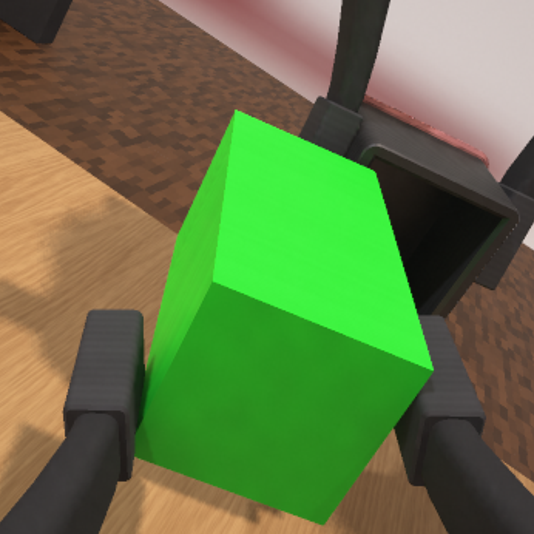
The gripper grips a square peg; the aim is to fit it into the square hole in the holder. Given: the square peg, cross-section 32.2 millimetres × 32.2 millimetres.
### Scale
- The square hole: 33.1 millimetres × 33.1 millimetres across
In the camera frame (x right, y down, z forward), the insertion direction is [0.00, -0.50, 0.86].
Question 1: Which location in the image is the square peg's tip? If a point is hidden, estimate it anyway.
[273, 205]

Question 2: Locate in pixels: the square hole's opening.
[400, 250]

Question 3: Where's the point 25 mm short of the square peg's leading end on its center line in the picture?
[273, 259]

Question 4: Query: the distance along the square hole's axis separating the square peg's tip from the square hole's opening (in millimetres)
1.3

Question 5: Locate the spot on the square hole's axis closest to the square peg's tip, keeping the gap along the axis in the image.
[401, 253]

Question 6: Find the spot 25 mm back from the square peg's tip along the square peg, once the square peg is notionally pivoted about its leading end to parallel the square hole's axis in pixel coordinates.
[280, 263]

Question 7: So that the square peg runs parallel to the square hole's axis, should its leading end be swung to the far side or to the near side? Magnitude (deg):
3 deg to the near side

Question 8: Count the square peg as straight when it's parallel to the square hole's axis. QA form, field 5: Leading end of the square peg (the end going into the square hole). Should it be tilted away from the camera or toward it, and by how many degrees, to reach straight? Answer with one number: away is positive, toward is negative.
-3°

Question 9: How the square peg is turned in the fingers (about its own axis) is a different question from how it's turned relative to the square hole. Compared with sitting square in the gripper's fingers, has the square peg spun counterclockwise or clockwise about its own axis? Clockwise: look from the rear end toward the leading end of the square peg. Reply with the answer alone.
Clockwise

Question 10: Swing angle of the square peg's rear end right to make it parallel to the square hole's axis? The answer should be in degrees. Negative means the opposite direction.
3

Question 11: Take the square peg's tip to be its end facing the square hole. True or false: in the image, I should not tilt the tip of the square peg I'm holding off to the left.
False

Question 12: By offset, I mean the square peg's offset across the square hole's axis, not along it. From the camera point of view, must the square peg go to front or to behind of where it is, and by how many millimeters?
To behind, 20.5 mm

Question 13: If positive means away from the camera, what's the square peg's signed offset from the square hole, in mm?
-20.5 mm

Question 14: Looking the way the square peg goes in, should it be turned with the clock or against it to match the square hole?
With it

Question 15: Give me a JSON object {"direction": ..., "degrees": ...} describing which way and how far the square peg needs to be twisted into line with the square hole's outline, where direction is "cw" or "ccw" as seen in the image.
{"direction": "cw", "degrees": 2}
